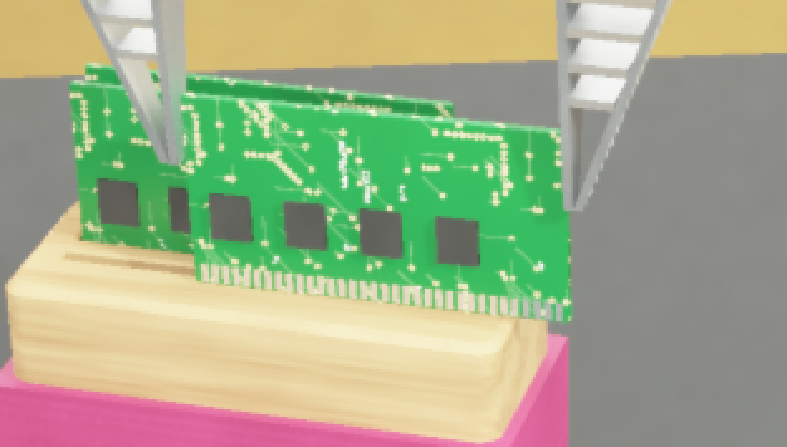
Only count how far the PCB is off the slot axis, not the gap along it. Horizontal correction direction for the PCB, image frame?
left
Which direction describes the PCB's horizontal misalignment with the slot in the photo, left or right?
Right
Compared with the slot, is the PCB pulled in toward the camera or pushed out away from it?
Pulled in
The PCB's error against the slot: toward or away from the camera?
Toward
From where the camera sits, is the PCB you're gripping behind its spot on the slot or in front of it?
In front
